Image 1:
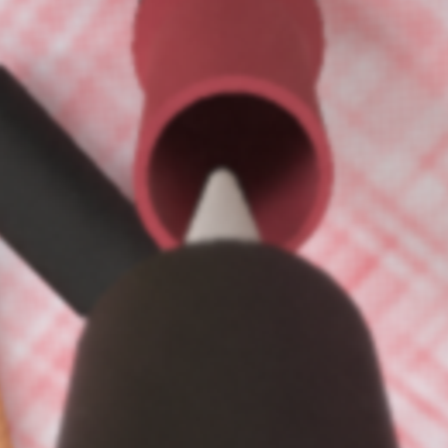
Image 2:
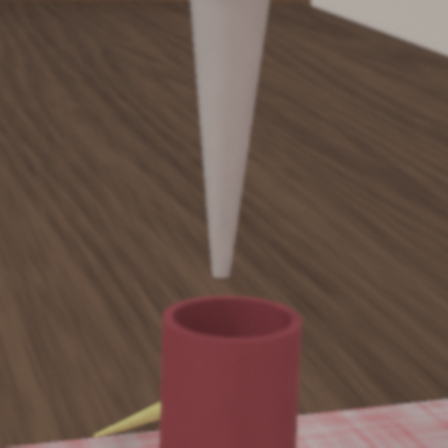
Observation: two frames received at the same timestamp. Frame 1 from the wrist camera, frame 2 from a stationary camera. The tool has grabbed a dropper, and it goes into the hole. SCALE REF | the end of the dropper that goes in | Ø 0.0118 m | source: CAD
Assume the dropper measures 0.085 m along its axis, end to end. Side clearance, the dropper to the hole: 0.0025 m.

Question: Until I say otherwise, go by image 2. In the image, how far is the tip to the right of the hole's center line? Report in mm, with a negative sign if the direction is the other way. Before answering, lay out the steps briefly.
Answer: Tip at (221, 275), hole at (232, 317)
Gap along the axis ≈ 6.1 mm
Pushed straight in, it lands at (219, 317)
Its miss has a component of 12.7 px to the left
Scale that way ≈ 7.14 px/mm
Offset = 12.7 / 7.14 = 1.8 mm
Final answer: -1.8
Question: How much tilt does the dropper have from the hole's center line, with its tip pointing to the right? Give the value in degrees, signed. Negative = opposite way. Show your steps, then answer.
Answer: Tip at (221, 275)
30 mm back along its center line: (227, 61)
If it were straight, that would be at (228, 61)
The difference has a component of 0.2 px to the left
At about 7.35 px/mm, that's 0.2 / 7.35 = 0.0 mm
Its rear end leans asin(0.0 / 30) = 0° that way
Final answer: 0
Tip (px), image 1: (222, 183)
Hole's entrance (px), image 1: (233, 179)
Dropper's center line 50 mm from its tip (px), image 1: (225, 418)
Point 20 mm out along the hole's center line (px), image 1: (235, 248)
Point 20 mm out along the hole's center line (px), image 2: (237, 177)
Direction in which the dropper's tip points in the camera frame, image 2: [-0.03, 0.99, 0.15]
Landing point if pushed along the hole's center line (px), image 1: (221, 164)
